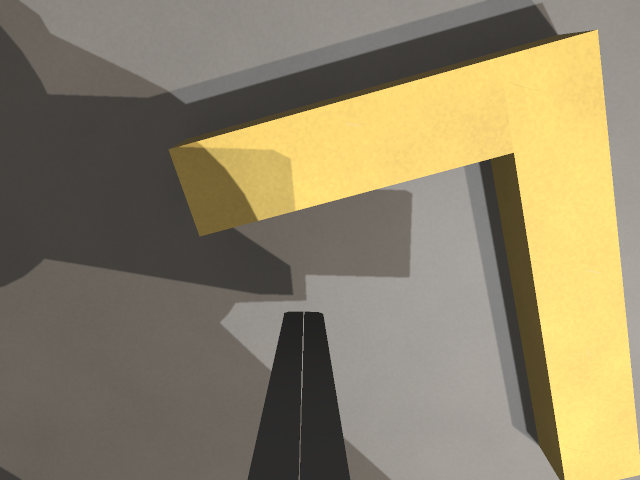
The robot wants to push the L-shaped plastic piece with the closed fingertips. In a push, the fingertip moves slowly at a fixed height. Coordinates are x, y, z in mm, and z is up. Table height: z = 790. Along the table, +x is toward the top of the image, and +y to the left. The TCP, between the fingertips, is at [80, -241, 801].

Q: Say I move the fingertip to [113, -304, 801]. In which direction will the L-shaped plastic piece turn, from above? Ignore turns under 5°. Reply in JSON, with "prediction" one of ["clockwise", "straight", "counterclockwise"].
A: {"prediction": "straight"}

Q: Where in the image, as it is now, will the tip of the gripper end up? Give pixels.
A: [612, 169]

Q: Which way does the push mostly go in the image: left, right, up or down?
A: right

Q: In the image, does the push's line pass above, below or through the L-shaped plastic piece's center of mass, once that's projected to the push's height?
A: Through it

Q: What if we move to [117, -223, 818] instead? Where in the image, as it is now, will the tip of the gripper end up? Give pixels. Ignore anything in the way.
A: [194, 170]

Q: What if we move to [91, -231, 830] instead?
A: [241, 344]

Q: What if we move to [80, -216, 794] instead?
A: [196, 309]
